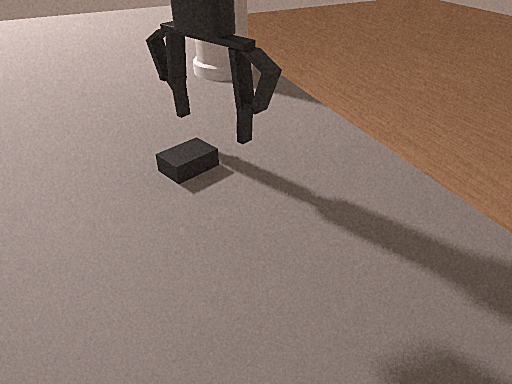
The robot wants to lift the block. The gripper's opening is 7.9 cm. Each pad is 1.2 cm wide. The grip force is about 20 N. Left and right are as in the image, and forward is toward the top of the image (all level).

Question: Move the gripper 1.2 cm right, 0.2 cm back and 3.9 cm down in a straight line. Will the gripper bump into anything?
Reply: Yes
